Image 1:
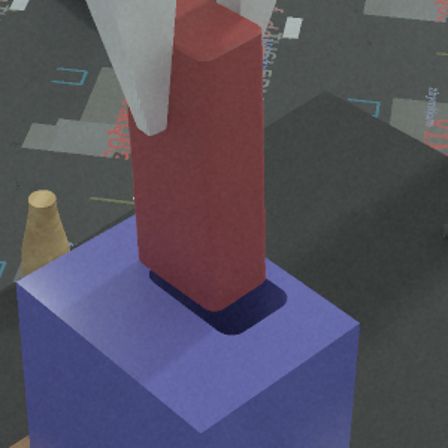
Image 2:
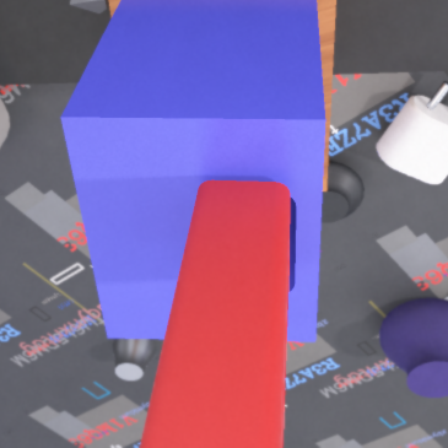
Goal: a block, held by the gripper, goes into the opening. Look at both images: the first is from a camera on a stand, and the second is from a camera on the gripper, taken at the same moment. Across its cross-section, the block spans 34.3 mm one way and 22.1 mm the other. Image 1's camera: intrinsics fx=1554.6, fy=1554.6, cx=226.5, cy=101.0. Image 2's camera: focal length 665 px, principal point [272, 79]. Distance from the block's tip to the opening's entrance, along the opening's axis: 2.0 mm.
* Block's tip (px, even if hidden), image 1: [201, 269]
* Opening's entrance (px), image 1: [217, 285]
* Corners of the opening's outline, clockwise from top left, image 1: [141, 273], [205, 235], [294, 298], [230, 340]
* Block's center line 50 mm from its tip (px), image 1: [195, 128]
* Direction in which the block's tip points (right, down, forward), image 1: [0.02, 0.82, 0.57]
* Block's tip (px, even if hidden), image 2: [245, 233]
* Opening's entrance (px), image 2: [247, 246]
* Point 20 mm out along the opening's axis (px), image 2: [242, 310]
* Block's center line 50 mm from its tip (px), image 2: [222, 423]
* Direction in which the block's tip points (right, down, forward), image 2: [0.05, -0.50, 0.86]
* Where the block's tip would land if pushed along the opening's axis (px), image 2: [246, 227]
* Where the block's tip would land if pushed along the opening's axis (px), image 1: [201, 274]
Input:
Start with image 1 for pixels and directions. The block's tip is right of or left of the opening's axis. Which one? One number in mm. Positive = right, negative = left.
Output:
-4.6
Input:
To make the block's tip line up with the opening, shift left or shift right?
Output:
Right
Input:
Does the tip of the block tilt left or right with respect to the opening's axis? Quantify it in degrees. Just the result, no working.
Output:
Right, 2°
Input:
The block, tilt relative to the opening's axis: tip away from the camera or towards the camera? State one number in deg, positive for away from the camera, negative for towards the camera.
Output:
0
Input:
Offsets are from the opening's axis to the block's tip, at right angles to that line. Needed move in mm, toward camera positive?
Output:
4.8 mm
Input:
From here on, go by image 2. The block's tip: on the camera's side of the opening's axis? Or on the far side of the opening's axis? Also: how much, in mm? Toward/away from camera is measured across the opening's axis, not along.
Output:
Camera's side, 6.6 mm
